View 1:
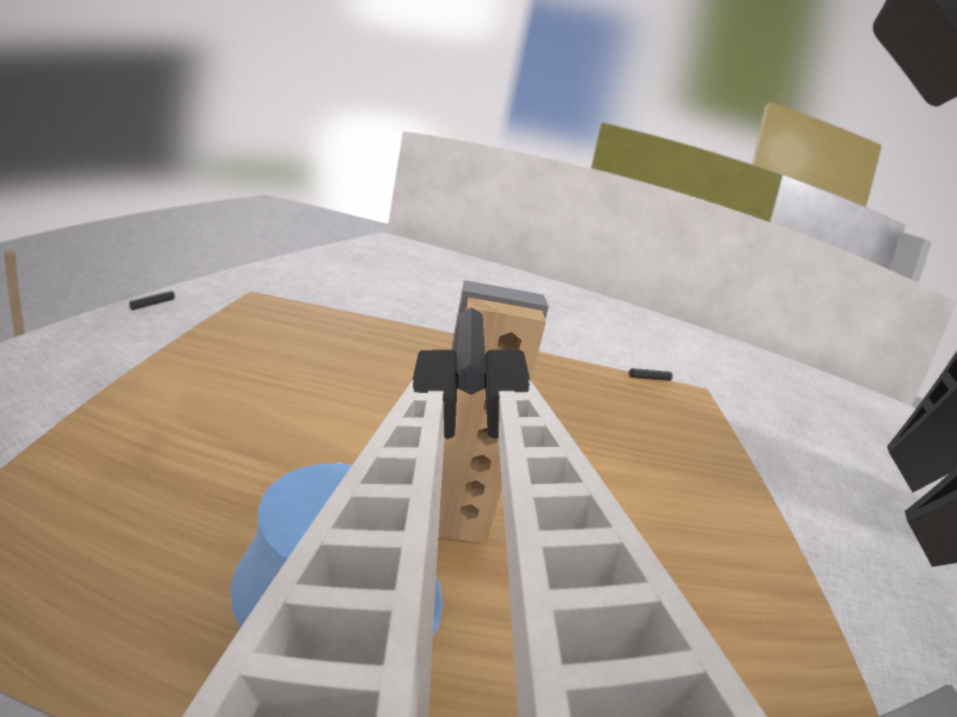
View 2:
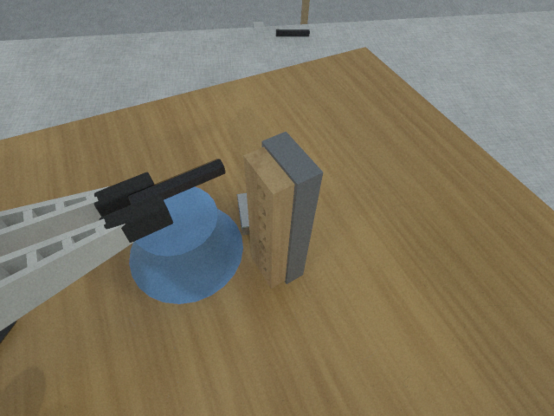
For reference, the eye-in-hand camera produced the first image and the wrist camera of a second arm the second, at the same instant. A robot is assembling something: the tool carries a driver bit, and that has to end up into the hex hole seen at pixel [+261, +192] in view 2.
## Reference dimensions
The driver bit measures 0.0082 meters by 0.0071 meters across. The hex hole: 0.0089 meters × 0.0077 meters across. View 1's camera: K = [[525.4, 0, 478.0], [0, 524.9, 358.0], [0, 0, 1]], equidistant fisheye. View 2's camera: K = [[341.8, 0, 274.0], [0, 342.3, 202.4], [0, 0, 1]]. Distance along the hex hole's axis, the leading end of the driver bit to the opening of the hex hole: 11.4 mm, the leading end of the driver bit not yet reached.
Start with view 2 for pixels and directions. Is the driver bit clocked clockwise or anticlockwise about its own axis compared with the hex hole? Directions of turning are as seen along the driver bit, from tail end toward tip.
anticlockwise

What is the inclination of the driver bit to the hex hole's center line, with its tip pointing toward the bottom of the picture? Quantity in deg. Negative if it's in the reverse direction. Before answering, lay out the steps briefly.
Tip at (222, 165)
30 mm back along its center line: (158, 192)
If it were straight, that would be at (158, 192)
The difference has a component of 0.0 px toward the bottom of the picture
At about 2.4 px/mm, that's 0.0 / 2.4 = 0.0 mm
Its tail end leans asin(0.0 / 30) = 0° that way
Answer: 0

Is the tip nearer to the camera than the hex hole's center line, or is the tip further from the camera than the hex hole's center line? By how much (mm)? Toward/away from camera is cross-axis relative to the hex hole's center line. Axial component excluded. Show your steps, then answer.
View 2: tip at (222, 165), hex hole at (261, 192)
View 1: tip at (471, 319), hex hole at (509, 344)
Let g be the gap along the axis, d the offset away from view 2's camera, and s the offset downward in view 2
s ≈ -18.3 mm
In view 2 it looks 10.8 mm out along the axis: 0.95 g + 0.3 d + 0.02 s = 10.8
In view 1 it looks -10.2 mm across the axis (right is positive): -0.86 d + 0.52 s = -10.2
Solving: g = 11.5 mm, d = 0.8 mm
Answer: 0.8 mm further

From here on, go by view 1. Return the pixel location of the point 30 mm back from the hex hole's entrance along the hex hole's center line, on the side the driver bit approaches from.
(516, 385)

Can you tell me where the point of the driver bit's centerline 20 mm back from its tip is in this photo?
(471, 344)

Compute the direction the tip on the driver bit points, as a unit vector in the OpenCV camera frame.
[-0.01, -0.42, 0.91]

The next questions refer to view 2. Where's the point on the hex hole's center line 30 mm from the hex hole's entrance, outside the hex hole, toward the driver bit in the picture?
(201, 220)

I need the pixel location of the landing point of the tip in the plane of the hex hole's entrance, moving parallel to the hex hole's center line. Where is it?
(244, 156)

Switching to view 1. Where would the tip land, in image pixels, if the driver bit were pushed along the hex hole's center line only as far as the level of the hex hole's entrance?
(471, 307)
